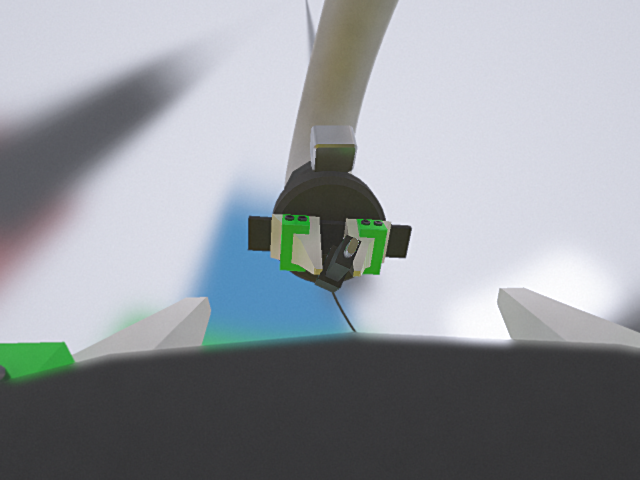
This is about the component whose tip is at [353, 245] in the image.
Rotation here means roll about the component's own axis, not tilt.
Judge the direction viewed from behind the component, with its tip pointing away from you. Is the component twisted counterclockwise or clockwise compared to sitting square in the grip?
Counterclockwise
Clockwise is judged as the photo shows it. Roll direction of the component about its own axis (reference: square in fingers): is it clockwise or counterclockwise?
Clockwise
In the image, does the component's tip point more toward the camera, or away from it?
Toward
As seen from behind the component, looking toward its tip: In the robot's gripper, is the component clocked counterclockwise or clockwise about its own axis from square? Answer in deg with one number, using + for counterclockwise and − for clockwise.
22
